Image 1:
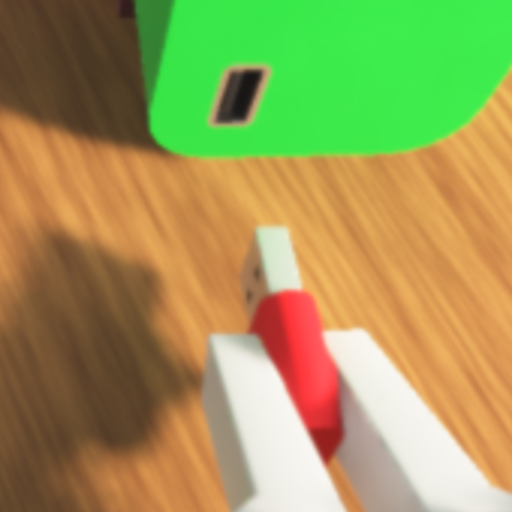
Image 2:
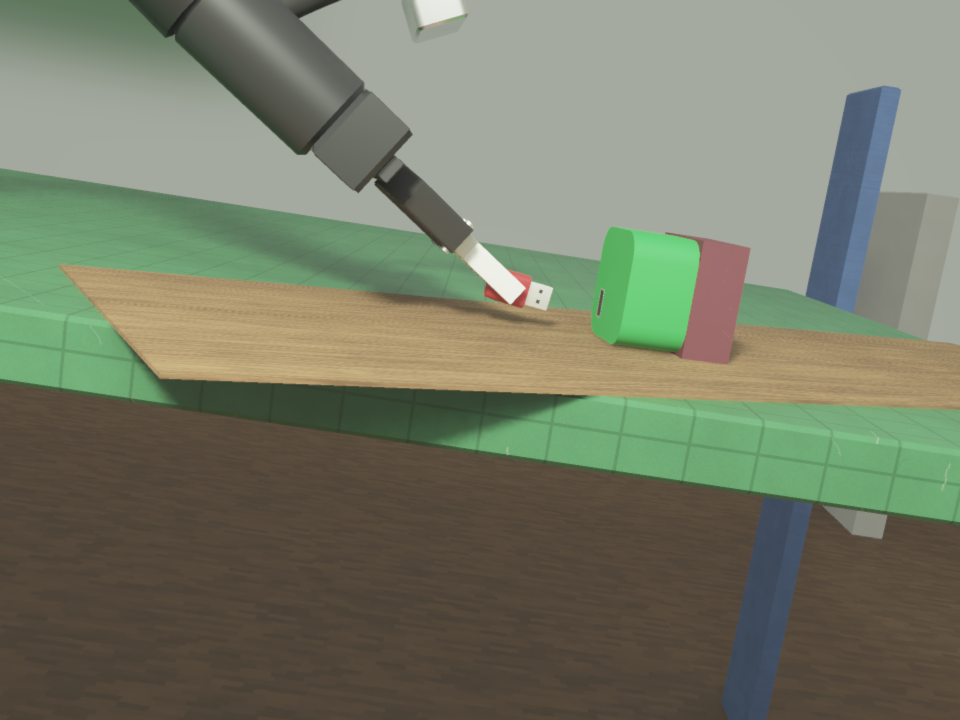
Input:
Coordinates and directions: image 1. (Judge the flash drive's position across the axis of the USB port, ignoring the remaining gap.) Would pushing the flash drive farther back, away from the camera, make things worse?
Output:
Yes
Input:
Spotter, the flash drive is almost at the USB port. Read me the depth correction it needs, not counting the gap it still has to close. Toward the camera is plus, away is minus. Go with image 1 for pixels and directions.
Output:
+1 mm
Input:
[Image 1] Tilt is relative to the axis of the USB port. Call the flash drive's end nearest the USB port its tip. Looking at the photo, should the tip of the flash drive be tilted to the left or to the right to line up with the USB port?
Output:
To the right.
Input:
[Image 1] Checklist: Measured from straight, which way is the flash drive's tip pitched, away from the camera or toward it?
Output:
The tip is pitched 8° away from the camera.
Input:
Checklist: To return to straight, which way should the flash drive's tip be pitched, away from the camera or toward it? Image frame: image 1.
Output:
The tip should be pitched 8° toward the camera.
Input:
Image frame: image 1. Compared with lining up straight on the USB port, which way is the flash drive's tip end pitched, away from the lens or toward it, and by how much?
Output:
Away from the lens, 8°
